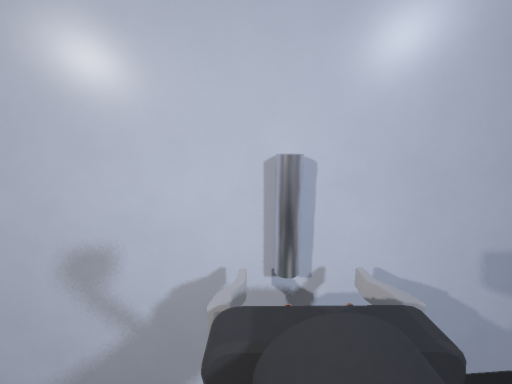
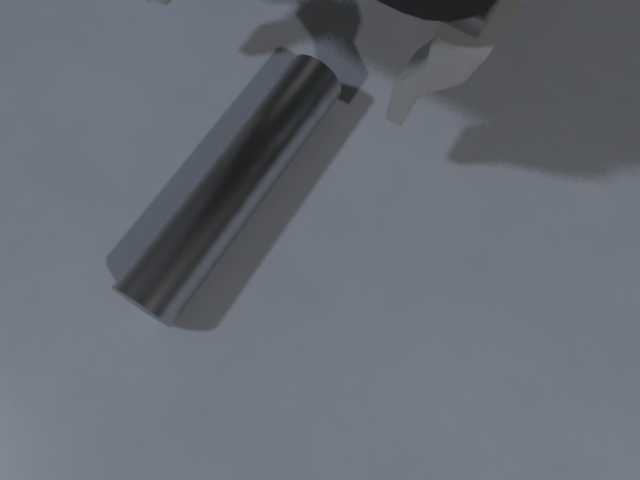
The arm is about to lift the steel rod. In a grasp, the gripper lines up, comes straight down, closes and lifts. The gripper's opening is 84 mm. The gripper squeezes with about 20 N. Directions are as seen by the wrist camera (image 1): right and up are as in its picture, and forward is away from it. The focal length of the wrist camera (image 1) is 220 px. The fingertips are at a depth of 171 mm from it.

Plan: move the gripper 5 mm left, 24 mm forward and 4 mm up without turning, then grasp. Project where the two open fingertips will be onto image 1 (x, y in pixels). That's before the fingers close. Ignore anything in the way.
[242, 262] and [337, 261]

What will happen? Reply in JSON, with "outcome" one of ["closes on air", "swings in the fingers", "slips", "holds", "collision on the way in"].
{"outcome": "holds"}

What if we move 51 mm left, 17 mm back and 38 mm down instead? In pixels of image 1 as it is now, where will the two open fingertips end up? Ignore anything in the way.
[172, 341] and [292, 340]

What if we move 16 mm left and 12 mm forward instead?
[228, 271] and [329, 270]
